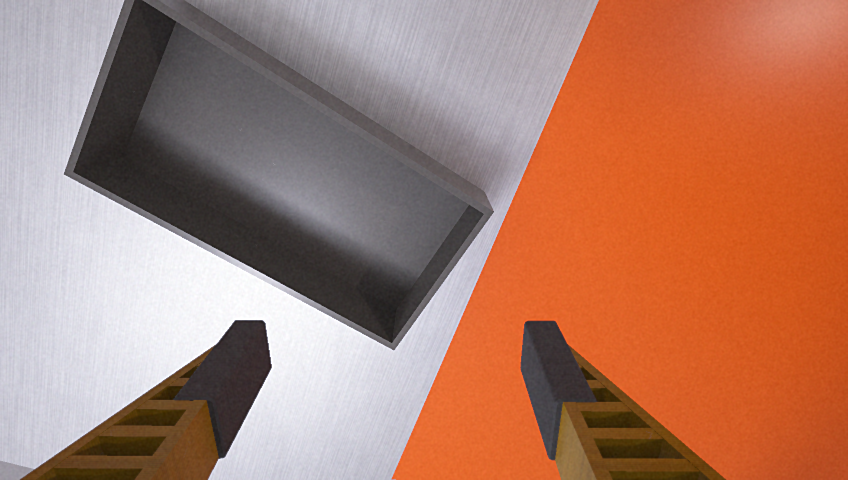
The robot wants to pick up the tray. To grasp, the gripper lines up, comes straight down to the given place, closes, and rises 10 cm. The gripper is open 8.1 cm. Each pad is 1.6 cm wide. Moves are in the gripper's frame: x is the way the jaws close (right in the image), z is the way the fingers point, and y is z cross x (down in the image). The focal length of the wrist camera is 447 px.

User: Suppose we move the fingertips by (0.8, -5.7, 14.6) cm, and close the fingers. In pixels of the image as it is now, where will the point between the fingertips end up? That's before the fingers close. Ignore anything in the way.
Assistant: (423, 117)

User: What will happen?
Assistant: A finger hits the tray on the way in.
